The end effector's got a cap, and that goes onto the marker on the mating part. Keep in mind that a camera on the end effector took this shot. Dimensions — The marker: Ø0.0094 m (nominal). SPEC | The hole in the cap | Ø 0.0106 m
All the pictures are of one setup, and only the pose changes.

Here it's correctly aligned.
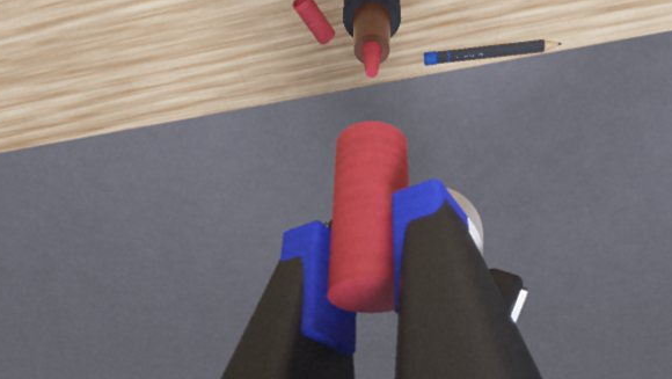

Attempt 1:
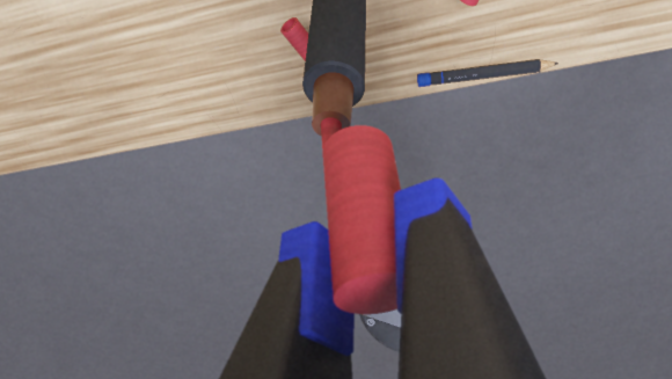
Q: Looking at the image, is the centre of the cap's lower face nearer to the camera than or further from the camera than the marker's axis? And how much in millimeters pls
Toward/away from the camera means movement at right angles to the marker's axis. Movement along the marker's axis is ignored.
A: 3.7 mm nearer
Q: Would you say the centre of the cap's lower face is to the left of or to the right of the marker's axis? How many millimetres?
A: 5.8 mm right
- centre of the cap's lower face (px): (357, 151)

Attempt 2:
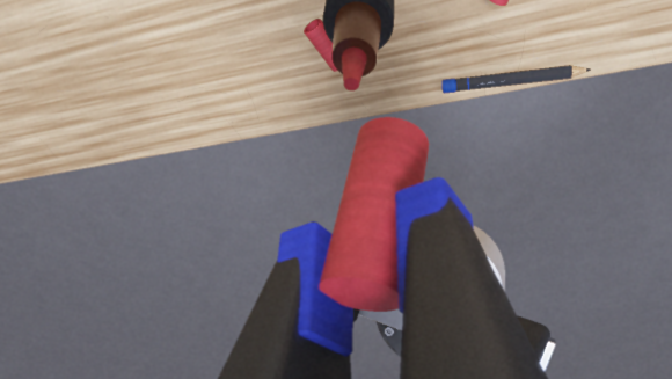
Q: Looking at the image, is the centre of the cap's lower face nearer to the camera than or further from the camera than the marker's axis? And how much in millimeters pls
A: 11.2 mm further
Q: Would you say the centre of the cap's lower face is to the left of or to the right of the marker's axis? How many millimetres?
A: 8.5 mm right
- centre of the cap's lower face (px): (393, 141)

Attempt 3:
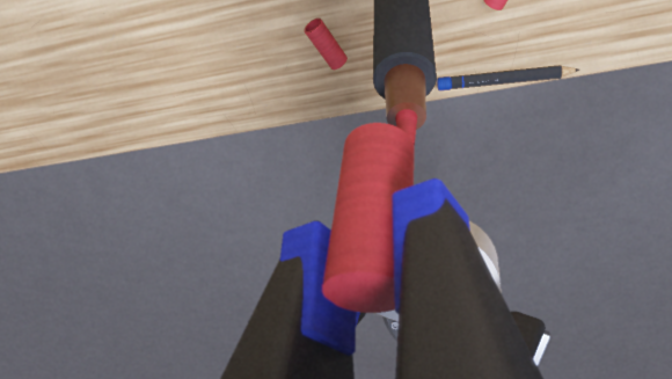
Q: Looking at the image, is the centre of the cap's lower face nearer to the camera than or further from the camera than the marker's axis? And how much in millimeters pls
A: 1.2 mm nearer
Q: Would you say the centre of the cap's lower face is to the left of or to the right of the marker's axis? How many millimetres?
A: 5.7 mm left
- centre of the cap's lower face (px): (379, 148)

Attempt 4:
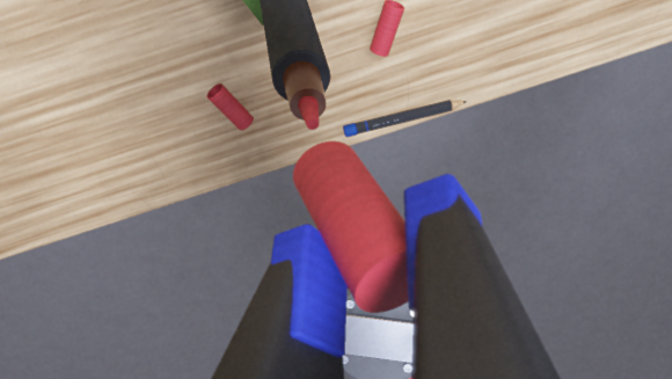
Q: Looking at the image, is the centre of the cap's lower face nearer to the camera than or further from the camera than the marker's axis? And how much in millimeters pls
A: 2.4 mm further
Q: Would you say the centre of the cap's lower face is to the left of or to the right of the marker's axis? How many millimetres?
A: 0.4 mm right
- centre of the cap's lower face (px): (325, 170)
